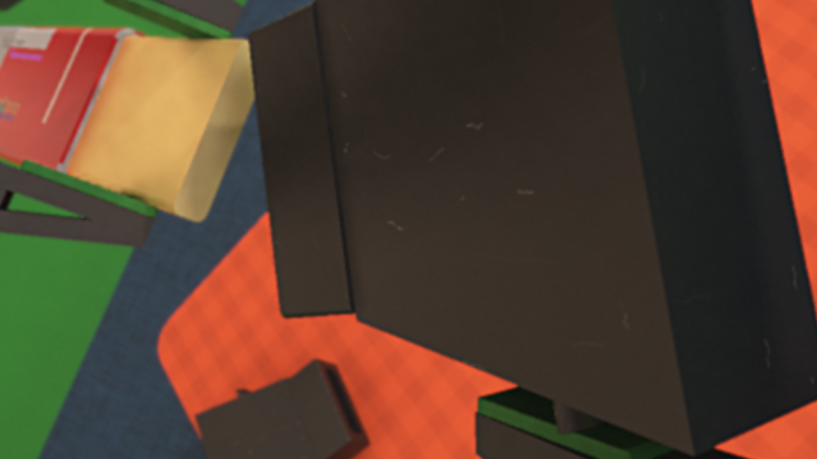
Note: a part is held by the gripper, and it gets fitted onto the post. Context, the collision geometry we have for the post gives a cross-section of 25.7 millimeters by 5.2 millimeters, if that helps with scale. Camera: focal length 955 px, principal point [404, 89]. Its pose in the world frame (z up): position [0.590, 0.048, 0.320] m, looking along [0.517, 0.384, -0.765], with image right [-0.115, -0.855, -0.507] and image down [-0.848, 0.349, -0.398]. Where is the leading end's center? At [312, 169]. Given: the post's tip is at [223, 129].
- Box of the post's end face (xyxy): [173, 41, 269, 220]
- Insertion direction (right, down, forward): [-0.62, -0.06, 0.78]
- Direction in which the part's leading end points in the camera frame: [-0.65, 0.22, 0.73]
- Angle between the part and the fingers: 12.5°
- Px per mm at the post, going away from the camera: 6.5
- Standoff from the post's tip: 15.7 mm
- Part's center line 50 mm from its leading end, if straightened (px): [629, 239]
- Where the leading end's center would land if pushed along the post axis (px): [251, 155]
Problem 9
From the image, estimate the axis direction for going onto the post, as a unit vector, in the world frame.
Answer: [0.52, 0.81, -0.26]
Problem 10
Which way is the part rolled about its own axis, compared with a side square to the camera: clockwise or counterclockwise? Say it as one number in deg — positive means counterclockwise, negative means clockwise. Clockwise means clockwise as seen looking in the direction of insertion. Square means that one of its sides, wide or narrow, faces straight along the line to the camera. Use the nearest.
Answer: -9.4
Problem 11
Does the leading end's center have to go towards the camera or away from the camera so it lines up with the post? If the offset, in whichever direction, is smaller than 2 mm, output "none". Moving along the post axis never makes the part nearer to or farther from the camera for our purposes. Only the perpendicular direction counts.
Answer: Towards
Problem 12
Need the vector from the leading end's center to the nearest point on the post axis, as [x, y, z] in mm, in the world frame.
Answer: [2.0, 0.4, 5.4]
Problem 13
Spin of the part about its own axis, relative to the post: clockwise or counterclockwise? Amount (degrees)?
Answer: Counterclockwise, 23.1°
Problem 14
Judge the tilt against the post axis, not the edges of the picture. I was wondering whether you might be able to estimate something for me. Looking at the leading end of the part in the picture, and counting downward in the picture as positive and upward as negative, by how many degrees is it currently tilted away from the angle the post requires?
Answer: +15.9°
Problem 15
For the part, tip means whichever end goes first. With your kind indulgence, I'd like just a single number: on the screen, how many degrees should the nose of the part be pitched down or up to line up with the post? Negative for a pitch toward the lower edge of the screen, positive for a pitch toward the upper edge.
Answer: +15.9°
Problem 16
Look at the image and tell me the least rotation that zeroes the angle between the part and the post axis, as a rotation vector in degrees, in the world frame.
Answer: [1, -6, -15]
